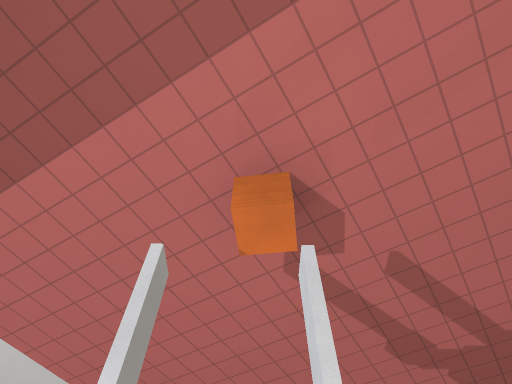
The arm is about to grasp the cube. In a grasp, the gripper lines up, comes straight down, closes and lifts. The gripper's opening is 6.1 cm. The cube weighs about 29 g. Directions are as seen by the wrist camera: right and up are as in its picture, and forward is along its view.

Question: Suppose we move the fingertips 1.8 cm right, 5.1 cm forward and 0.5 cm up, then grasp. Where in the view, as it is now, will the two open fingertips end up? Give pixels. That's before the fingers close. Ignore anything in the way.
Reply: (218, 235) and (320, 236)

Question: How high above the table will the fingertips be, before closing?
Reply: 1.3 cm

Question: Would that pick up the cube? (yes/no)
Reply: yes

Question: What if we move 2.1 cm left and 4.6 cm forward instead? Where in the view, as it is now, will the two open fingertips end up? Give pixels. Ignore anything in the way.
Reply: (150, 244) and (254, 244)

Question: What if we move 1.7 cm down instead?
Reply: (166, 295) and (299, 296)

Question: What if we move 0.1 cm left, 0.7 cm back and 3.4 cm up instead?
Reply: (161, 184) and (300, 185)

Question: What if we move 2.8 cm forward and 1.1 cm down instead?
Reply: (179, 269) and (293, 270)
